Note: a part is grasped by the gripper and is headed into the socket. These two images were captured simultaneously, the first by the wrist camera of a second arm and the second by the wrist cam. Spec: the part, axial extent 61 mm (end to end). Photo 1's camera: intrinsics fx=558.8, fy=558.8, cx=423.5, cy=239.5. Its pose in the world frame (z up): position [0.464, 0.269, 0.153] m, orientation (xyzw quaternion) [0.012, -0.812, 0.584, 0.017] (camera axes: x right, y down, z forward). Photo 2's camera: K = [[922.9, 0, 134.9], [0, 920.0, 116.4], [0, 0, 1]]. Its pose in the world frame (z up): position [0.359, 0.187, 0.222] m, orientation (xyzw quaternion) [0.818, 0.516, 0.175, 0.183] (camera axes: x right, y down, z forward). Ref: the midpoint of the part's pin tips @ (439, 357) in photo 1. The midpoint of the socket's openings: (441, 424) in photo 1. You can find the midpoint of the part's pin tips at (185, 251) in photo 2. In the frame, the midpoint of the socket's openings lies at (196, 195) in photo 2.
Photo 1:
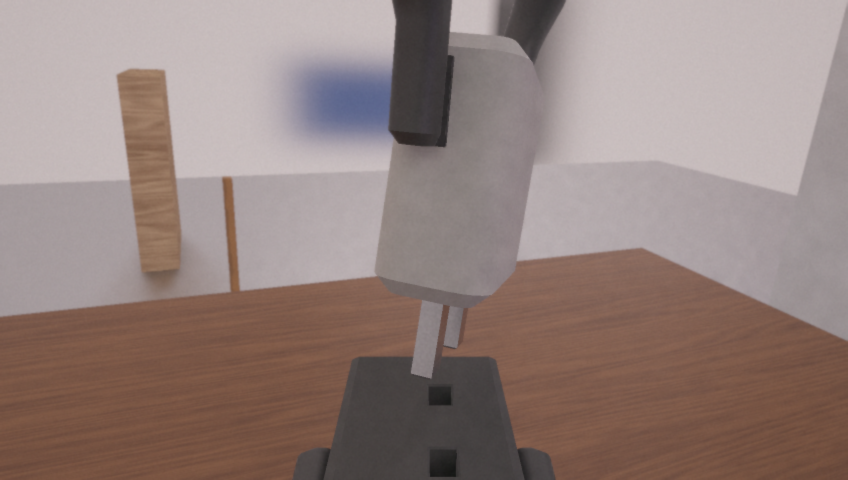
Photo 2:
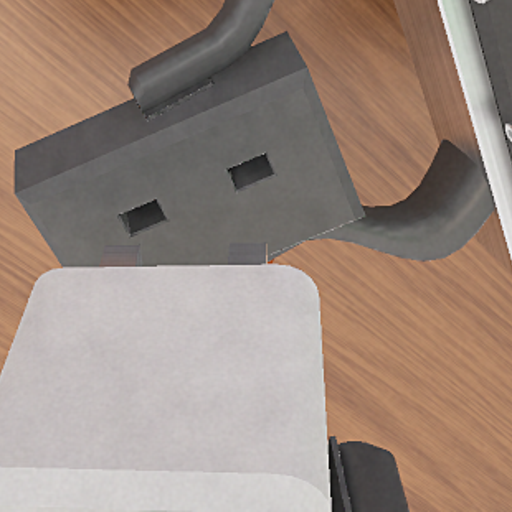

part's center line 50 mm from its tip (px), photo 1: (478, 117)
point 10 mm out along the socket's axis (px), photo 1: (442, 382)
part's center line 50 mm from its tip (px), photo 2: (150, 481)
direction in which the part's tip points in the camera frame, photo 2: [0.14, -0.46, 0.88]
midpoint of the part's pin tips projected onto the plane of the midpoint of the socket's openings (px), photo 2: (175, 207)
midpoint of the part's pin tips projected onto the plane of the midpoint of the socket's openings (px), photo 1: (438, 411)
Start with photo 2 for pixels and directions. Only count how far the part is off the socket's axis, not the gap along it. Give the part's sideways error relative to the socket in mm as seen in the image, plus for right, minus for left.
-4.5 mm
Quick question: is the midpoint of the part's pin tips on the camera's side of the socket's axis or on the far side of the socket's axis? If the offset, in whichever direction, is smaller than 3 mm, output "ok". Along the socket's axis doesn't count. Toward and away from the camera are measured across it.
ok
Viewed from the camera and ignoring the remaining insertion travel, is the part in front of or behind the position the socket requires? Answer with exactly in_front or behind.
behind
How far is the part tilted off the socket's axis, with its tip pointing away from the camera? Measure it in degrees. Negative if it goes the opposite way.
7
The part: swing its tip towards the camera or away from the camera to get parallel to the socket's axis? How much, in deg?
towards, 7°
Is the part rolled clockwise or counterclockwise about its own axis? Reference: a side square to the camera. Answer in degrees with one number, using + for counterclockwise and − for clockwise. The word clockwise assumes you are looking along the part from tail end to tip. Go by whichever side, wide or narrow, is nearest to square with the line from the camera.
13
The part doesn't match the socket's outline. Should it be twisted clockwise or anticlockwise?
anticlockwise
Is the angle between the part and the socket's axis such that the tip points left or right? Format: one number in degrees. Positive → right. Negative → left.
13
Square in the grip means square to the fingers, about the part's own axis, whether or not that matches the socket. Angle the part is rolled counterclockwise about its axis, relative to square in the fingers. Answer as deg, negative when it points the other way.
7
